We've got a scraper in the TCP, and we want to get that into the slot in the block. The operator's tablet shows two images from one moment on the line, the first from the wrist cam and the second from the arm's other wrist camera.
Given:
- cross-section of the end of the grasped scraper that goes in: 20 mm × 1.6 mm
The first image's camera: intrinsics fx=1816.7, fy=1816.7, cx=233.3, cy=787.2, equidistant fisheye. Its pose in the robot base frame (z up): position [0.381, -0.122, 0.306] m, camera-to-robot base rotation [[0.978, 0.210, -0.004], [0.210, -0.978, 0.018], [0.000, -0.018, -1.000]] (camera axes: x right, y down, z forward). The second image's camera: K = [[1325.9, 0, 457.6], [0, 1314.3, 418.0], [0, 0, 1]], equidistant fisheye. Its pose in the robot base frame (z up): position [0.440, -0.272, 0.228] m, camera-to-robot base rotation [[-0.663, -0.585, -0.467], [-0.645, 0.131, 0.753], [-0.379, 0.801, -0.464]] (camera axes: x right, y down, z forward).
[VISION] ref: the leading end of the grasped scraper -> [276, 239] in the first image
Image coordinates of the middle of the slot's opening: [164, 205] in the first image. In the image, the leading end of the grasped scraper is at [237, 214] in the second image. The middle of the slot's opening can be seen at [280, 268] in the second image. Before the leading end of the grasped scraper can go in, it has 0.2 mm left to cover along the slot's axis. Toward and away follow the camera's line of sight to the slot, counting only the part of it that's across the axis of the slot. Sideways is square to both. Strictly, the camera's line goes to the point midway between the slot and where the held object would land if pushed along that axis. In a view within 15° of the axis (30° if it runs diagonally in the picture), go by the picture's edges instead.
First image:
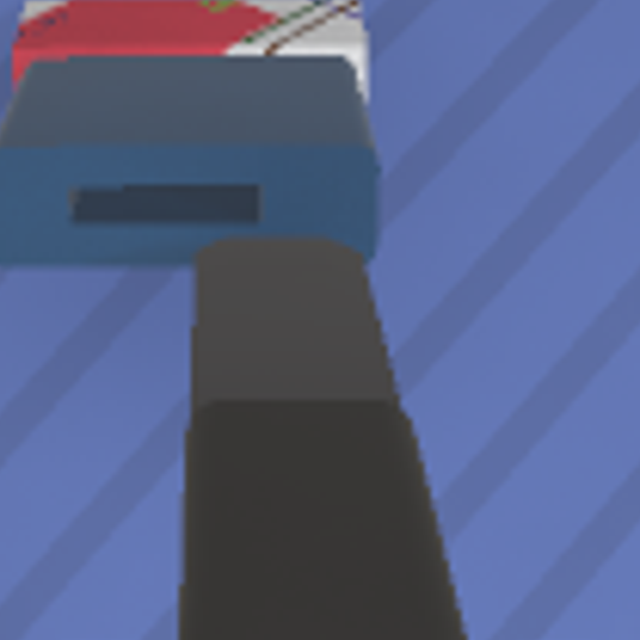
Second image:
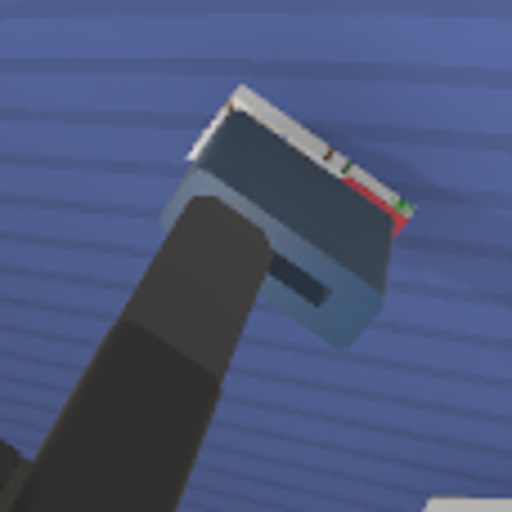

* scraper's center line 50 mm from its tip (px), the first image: [292, 383]
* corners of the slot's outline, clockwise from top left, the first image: [68, 187], [260, 185], [259, 223], [70, 225]
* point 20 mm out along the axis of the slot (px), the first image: [158, 259]
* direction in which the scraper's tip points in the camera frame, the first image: [-0.01, -0.56, 0.83]
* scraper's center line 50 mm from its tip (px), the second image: [183, 323]
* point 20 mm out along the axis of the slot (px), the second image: [267, 307]
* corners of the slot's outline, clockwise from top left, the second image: [240, 226], [333, 291], [319, 308], [226, 245]
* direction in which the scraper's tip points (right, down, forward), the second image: [0.04, -0.51, 0.86]
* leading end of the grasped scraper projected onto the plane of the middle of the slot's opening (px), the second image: [238, 213]
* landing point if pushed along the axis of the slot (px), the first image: [276, 239]
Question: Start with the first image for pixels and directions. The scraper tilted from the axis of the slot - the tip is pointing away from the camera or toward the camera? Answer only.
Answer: away
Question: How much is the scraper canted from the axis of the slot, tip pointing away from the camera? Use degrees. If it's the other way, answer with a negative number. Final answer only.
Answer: 3
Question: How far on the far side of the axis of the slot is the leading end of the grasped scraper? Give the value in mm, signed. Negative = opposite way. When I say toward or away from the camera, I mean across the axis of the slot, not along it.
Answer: 4.2
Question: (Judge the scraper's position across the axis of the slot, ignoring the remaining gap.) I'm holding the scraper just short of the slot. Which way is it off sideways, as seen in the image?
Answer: Right.
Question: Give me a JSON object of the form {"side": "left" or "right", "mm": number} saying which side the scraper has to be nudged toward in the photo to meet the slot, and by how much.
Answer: {"side": "left", "mm": 13.9}
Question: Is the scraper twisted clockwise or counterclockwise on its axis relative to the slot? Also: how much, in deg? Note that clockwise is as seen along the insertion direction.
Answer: 0 degrees
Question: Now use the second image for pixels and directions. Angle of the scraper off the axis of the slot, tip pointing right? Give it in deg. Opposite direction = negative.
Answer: 1
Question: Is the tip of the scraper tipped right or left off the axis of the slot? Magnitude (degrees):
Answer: right, 1 degree
